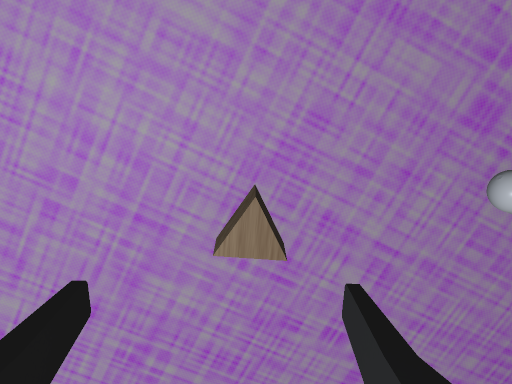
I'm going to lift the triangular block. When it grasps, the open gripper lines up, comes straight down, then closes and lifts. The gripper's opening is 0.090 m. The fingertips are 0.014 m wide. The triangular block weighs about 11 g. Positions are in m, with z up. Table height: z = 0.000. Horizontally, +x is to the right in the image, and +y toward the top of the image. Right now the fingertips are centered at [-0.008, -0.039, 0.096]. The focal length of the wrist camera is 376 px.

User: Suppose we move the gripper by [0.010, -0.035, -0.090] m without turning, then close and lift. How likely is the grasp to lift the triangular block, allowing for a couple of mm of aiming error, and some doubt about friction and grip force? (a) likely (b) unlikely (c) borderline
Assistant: b

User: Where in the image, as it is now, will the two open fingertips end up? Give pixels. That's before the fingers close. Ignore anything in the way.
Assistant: [173, 262] and [320, 264]

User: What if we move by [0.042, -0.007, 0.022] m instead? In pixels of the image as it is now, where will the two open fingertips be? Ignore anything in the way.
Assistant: [202, 356] and [493, 358]

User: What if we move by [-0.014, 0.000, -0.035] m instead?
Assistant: [88, 251] and [292, 254]
